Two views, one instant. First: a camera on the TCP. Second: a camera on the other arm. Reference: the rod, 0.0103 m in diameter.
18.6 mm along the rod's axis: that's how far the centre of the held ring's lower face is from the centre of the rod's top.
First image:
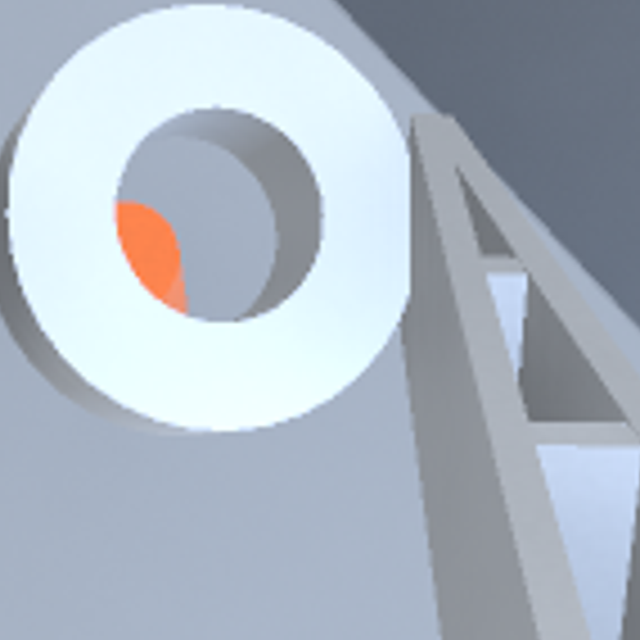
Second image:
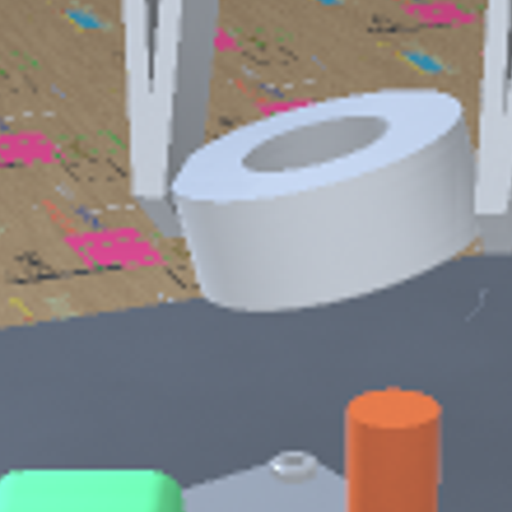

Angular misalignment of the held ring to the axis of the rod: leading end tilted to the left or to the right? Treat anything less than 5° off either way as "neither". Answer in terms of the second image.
Right

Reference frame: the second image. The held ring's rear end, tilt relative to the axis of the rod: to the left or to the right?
Left

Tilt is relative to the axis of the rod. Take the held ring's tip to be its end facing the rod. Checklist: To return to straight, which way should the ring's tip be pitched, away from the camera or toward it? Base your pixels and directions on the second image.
The tip should be pitched 2° away from the camera.

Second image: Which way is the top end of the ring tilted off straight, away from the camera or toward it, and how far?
Away from the camera, 2 degrees

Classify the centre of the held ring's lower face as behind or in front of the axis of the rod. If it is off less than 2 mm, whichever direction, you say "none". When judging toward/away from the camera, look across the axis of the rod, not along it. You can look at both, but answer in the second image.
none

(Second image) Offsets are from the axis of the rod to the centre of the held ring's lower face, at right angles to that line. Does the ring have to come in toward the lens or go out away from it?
in
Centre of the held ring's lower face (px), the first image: (181, 235)
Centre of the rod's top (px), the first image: (123, 257)
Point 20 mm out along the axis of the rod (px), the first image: (111, 225)
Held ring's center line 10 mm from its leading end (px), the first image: (211, 219)
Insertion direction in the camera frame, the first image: [-0.03, 0.16, 0.99]
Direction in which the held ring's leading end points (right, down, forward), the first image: [-0.29, 0.15, 0.95]
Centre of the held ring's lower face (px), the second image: (345, 250)
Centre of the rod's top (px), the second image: (393, 408)
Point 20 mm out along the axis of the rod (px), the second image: (395, 242)
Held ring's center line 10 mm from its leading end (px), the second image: (322, 166)
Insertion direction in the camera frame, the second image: [-0.04, 0.94, 0.33]
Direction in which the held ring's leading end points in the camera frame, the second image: [0.22, 0.92, 0.31]
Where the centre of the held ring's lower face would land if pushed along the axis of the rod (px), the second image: (344, 403)
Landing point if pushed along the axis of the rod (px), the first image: (184, 264)

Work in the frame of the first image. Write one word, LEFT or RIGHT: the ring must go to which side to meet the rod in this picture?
LEFT

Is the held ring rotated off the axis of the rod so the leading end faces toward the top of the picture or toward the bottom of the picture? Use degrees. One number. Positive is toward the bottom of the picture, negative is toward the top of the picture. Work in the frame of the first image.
0
